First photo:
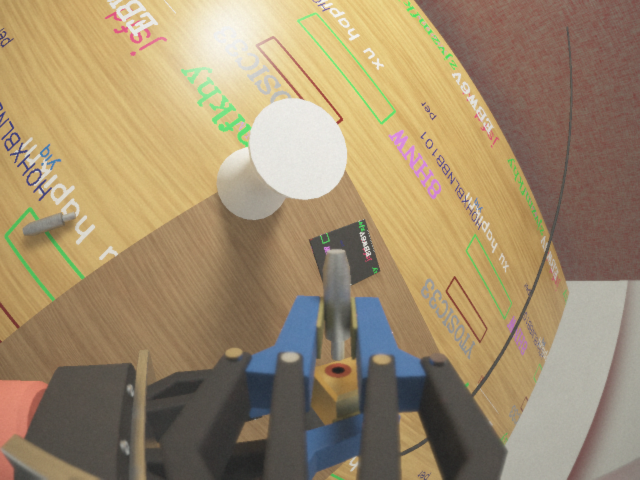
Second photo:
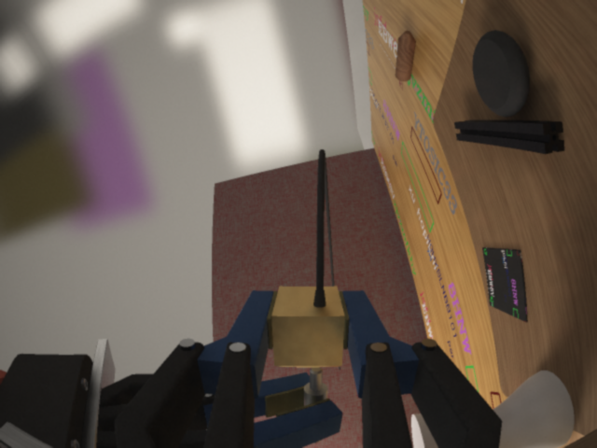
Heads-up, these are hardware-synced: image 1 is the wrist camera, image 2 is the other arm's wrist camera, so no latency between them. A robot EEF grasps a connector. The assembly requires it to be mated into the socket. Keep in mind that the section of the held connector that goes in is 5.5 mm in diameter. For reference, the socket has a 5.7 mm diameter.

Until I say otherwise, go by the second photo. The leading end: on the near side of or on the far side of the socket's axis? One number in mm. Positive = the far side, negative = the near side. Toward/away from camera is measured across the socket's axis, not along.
-0.6
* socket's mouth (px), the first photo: (338, 370)
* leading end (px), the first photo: (338, 358)
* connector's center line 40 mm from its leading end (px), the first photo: (336, 266)
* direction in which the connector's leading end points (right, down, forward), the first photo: [0.02, 0.99, 0.17]
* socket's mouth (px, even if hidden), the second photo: (318, 355)
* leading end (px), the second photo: (316, 368)
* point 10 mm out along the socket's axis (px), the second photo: (318, 374)
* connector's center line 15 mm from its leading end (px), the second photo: (315, 395)
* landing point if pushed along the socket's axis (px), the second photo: (316, 356)
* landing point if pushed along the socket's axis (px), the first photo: (338, 371)
